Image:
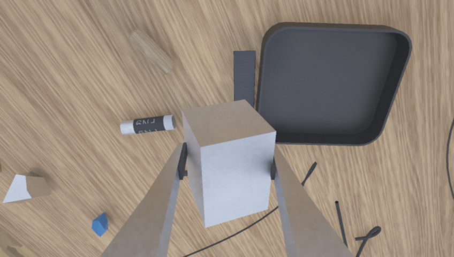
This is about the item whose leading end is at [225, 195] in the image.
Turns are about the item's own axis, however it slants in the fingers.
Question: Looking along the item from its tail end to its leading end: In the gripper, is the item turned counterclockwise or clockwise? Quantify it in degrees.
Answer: counterclockwise, 20°
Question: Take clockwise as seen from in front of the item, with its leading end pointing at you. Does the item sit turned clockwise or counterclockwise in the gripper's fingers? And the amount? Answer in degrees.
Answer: clockwise, 20°
